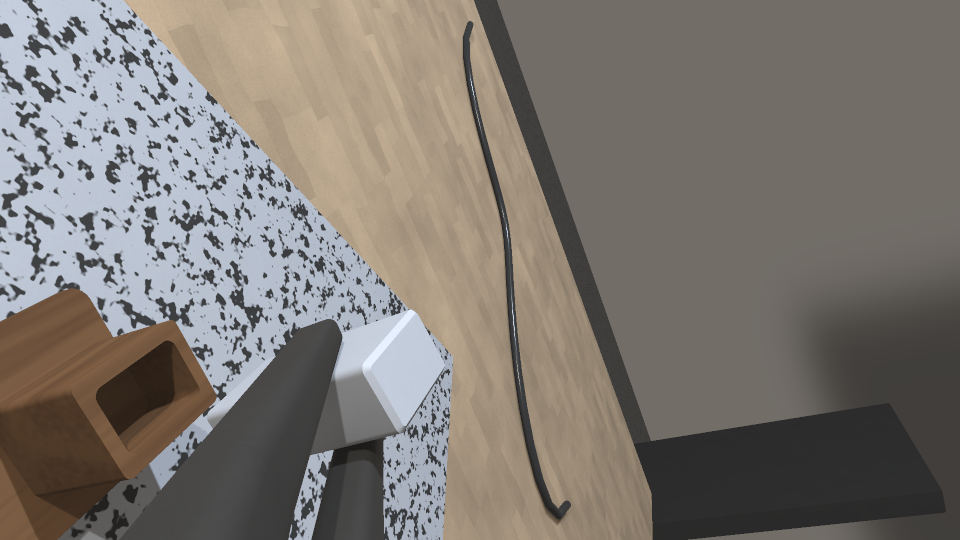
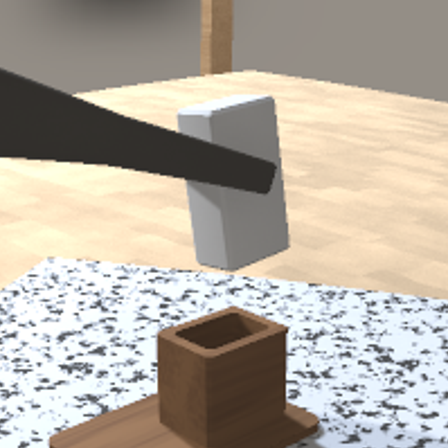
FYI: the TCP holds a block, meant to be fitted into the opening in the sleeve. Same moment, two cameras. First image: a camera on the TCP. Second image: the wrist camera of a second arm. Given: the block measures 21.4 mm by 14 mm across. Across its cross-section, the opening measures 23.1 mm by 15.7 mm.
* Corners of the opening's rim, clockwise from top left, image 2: (170, 333), (233, 311), (273, 327), (210, 350)
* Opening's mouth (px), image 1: (152, 393)
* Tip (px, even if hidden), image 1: (254, 412)
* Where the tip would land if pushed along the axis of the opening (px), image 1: (170, 431)
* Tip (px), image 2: (243, 257)
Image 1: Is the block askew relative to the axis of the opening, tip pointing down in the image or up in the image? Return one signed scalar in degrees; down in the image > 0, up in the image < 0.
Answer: 3.1
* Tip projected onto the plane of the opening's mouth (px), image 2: (243, 341)
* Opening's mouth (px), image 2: (222, 330)
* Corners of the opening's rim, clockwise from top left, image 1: (91, 393), (170, 336), (203, 394), (132, 458)
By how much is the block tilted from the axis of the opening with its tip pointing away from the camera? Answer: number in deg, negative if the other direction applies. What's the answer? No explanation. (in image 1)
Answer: 6.6
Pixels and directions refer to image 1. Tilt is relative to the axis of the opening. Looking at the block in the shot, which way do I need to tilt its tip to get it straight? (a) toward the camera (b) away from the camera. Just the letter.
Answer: a
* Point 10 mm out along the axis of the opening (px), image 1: (187, 385)
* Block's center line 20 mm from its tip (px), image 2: (234, 181)
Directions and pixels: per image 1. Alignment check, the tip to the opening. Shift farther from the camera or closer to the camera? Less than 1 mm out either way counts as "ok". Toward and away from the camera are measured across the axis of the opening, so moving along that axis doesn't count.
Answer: Closer
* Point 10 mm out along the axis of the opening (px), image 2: (222, 295)
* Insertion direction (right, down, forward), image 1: [-0.90, 0.26, 0.34]
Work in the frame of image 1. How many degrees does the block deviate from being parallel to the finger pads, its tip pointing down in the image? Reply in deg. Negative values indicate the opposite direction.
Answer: 7.6
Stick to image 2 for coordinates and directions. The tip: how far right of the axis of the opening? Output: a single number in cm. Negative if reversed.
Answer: 0.6
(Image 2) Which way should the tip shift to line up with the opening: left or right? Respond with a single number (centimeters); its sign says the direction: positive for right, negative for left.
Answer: -0.6
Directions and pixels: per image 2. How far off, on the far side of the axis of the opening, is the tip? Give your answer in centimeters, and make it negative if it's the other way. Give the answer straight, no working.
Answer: -0.7
